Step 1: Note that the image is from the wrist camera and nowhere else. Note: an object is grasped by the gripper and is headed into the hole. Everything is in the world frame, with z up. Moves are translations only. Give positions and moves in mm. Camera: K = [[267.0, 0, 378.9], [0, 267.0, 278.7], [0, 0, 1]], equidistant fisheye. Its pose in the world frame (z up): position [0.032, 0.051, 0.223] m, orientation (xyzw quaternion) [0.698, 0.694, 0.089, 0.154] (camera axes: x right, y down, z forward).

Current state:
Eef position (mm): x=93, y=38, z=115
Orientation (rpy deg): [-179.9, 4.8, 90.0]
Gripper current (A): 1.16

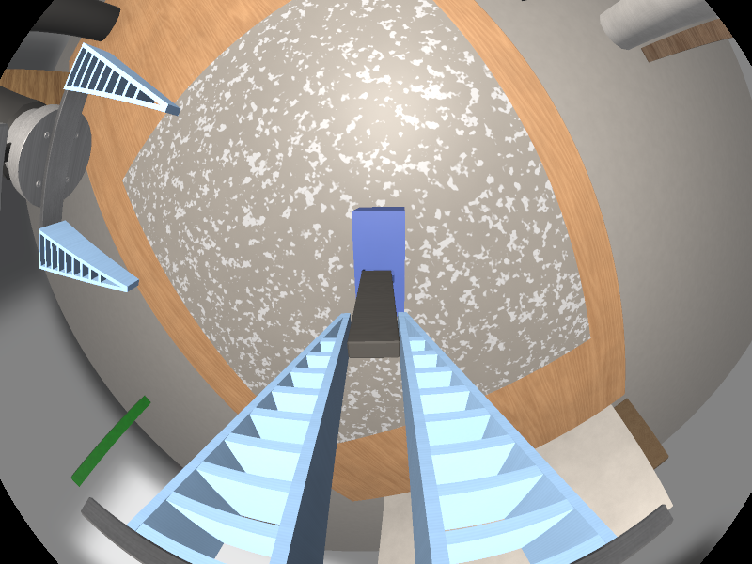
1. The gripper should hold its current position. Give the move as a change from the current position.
x=0, y=0, z=0
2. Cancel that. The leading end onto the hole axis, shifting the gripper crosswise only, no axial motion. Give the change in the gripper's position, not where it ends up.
x=2, y=1, z=0
